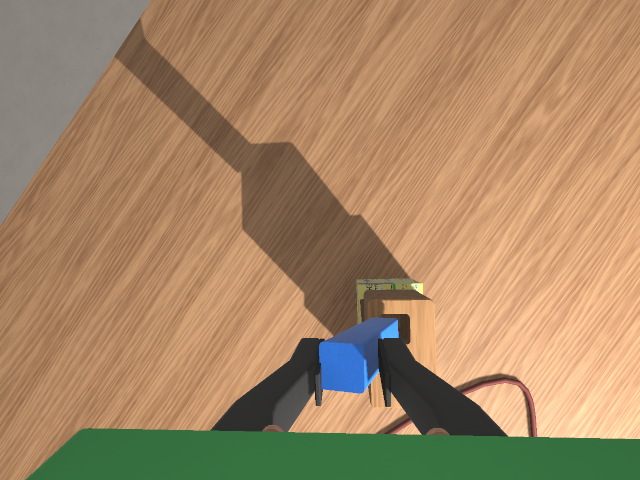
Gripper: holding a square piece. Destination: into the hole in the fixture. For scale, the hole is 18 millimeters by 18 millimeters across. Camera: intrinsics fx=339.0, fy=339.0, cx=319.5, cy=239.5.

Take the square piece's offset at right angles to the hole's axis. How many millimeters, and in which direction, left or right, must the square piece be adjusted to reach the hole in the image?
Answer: 6.7 mm, right
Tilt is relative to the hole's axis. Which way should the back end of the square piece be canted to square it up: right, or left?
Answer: It should be canted right.
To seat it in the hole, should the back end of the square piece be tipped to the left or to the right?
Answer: right
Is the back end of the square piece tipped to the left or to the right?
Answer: left
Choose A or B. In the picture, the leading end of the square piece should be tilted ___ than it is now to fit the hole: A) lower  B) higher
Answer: B
